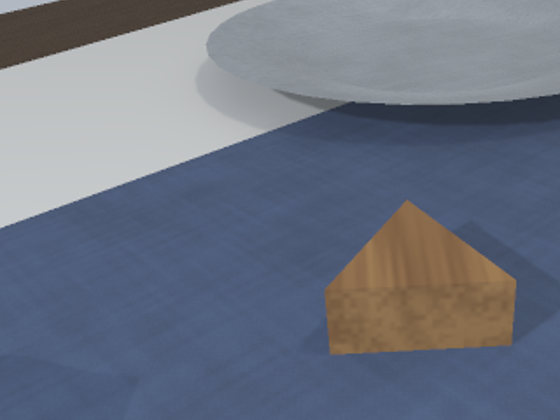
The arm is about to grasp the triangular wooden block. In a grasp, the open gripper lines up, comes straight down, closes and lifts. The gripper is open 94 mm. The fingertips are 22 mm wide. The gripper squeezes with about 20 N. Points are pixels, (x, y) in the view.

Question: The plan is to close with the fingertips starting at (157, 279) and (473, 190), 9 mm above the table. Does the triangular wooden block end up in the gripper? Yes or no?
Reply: No
